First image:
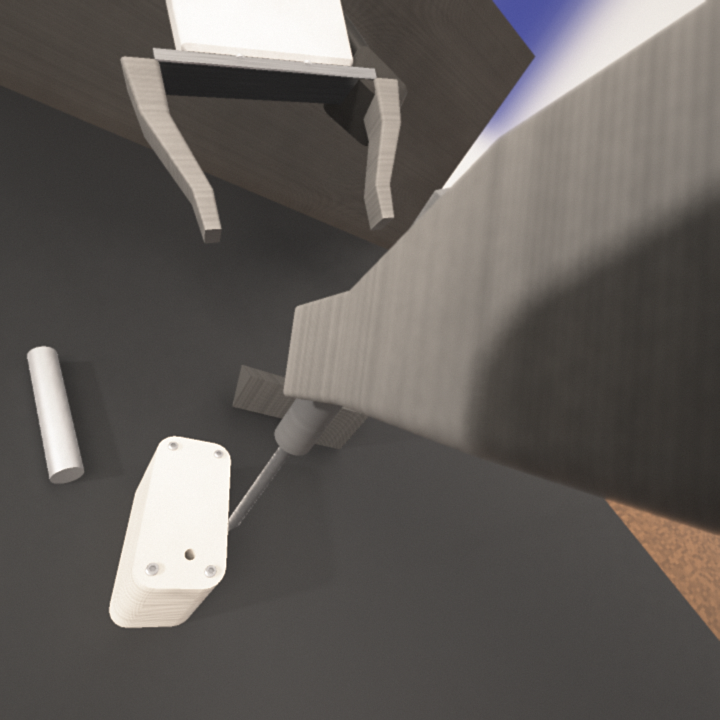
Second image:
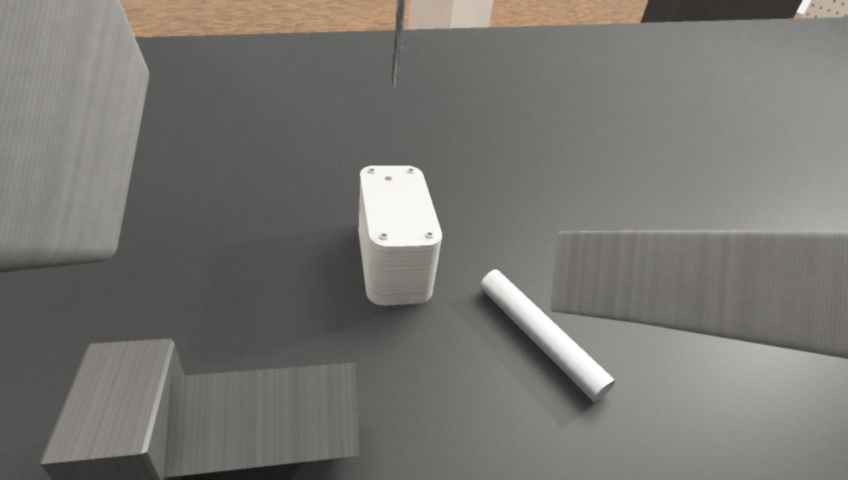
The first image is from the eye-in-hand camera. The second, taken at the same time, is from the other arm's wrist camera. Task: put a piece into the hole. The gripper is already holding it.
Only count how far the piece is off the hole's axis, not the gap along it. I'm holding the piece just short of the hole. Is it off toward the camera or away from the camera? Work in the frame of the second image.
It's off away from the camera.
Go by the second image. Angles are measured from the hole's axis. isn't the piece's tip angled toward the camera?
no
